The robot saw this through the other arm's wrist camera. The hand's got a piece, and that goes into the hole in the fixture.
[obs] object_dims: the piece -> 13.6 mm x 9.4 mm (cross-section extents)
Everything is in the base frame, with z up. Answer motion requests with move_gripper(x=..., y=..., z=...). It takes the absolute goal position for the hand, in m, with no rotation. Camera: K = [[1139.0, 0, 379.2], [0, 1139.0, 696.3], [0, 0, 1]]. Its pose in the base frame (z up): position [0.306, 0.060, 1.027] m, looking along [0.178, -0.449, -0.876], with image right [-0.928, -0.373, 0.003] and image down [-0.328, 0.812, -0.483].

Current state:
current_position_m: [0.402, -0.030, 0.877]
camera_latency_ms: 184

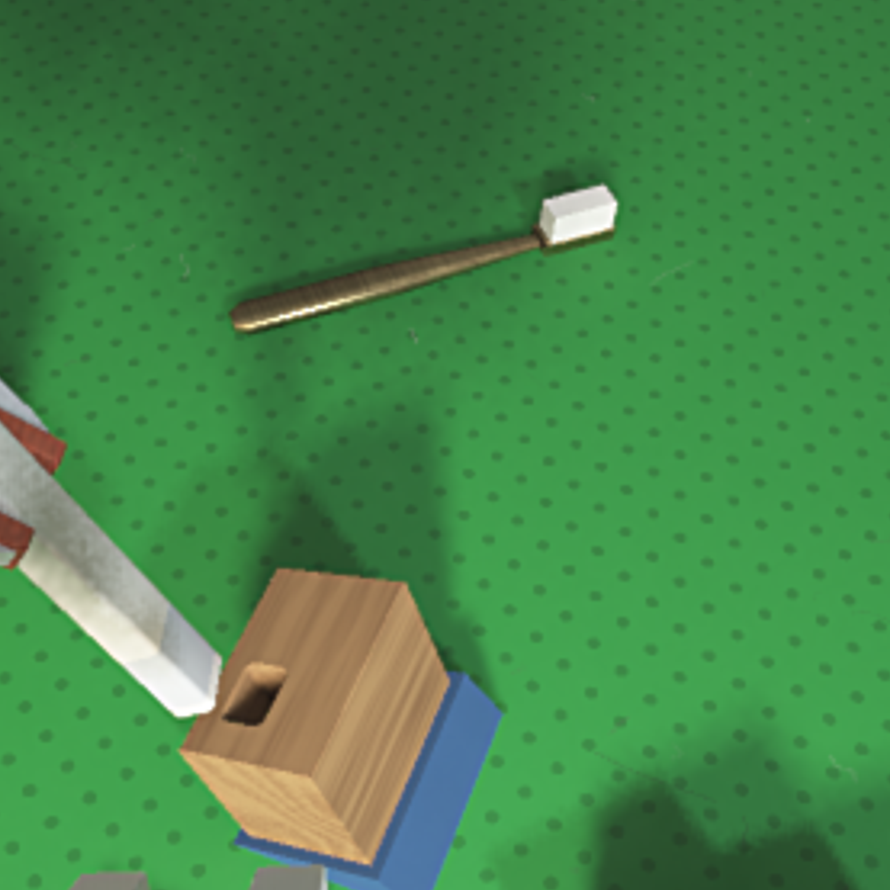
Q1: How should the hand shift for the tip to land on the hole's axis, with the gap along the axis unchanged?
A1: move_gripper(x=0.397, y=-0.037, z=0.879)
